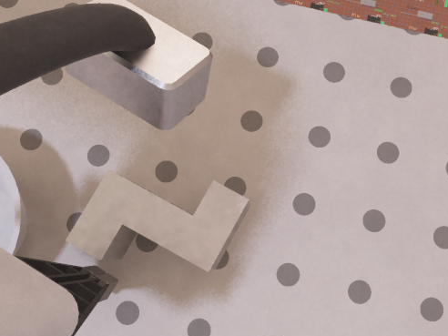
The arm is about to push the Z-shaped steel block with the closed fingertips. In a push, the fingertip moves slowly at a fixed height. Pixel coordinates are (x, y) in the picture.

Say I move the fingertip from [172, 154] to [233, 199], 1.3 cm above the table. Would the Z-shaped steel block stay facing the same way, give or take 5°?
No

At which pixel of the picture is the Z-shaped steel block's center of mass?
[165, 221]
